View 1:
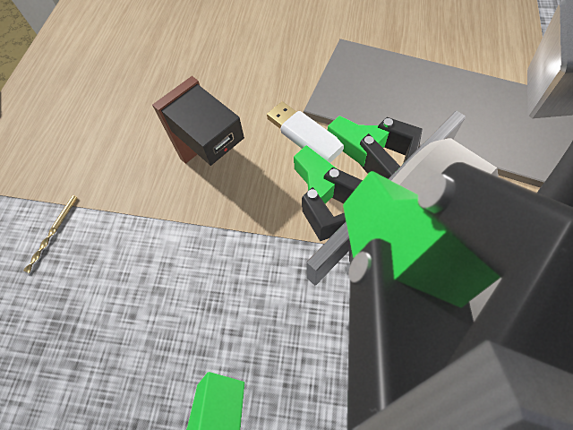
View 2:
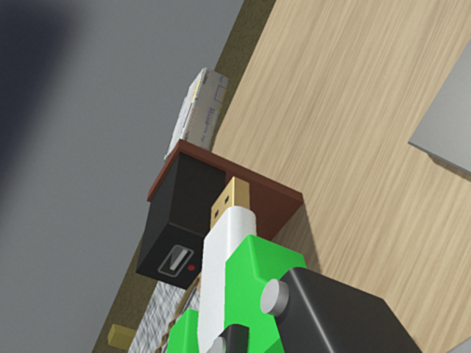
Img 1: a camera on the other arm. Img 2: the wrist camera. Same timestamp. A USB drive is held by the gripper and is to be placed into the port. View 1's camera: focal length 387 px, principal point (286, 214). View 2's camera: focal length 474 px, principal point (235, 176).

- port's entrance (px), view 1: (223, 143)
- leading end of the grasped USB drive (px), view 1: (274, 109)
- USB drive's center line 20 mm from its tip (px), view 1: (301, 129)
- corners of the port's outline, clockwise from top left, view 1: (213, 147), (231, 133), (233, 139), (215, 153)
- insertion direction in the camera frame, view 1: [-0.71, -0.61, 0.34]
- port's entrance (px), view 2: (175, 261)
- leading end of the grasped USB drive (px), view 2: (230, 195)
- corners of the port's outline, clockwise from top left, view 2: (176, 245), (192, 251), (174, 275), (159, 270)
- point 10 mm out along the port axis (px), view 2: (171, 288)
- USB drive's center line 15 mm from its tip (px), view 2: (229, 237)
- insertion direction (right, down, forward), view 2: [0.00, -0.62, 0.79]
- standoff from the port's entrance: 0.0040 m
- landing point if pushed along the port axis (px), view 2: (230, 185)
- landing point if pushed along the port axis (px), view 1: (269, 106)

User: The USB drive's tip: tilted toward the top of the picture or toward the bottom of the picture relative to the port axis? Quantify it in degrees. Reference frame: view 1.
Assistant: 0 degrees

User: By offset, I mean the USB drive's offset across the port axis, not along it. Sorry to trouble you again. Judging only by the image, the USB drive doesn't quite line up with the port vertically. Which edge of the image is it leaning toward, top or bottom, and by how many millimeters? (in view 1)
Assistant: Top, 30.7 mm

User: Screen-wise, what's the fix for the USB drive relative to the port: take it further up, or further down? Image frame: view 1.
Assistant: Take it further down on the screen.

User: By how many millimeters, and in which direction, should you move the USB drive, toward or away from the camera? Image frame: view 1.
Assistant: 14.2 mm toward the camera

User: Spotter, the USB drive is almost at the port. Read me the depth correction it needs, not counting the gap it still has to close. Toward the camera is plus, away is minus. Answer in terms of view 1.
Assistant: +14.2 mm
